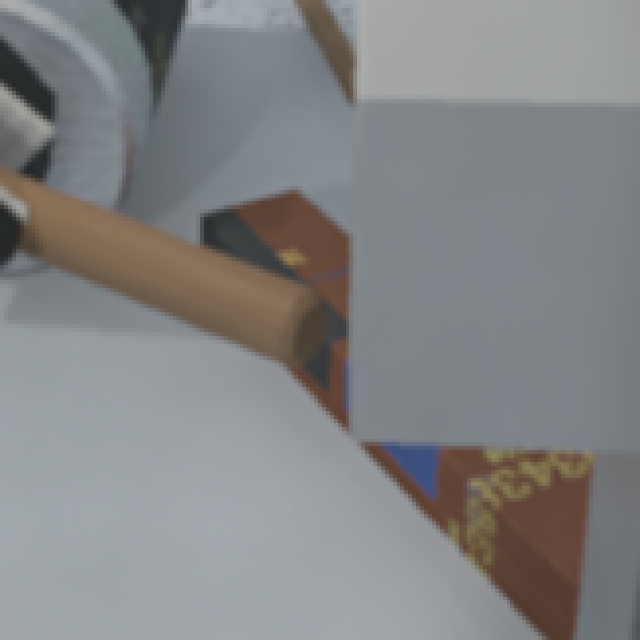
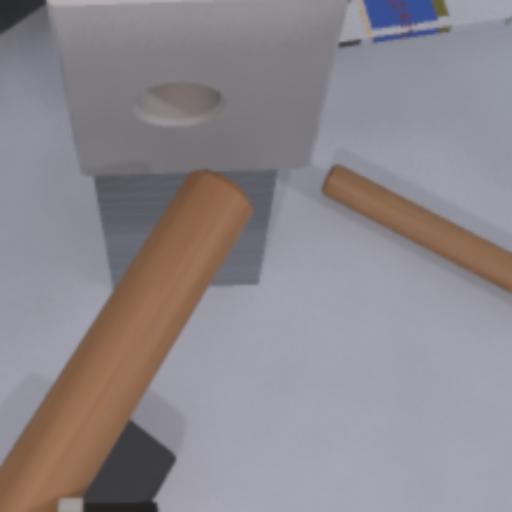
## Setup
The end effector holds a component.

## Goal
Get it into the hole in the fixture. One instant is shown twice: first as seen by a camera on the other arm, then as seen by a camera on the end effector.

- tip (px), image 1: (310,332)
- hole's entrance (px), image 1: (353,205)
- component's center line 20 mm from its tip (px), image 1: (126,257)
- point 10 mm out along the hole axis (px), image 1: (232,201)
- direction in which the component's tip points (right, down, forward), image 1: [0.76, 0.27, -0.59]
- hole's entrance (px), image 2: (178,105)
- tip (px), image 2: (224,187)
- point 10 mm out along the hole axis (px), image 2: (183,217)
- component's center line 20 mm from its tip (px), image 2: (103,381)
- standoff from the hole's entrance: 3.3 mm
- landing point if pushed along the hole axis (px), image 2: (222,154)
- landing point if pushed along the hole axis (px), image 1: (350,334)
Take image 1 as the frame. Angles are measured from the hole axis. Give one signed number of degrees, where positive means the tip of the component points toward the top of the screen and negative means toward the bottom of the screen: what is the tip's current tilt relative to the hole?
-17
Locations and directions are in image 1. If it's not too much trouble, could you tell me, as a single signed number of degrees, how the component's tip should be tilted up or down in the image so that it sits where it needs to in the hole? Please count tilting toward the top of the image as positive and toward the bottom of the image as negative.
+17°
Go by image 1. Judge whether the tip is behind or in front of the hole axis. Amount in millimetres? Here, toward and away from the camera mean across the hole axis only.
behind, 2.2 mm
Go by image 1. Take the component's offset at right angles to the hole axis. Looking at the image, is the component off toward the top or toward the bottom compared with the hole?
It's off toward the bottom of the image.
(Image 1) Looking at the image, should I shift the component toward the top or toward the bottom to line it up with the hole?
Shift it toward the top of the image.
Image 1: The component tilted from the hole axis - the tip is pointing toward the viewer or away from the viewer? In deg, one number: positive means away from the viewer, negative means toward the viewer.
-29
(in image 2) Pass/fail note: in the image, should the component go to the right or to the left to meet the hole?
To the left
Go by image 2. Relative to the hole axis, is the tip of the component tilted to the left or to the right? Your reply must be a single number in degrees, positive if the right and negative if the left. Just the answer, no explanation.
34
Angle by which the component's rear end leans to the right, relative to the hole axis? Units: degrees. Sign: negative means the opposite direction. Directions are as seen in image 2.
-34
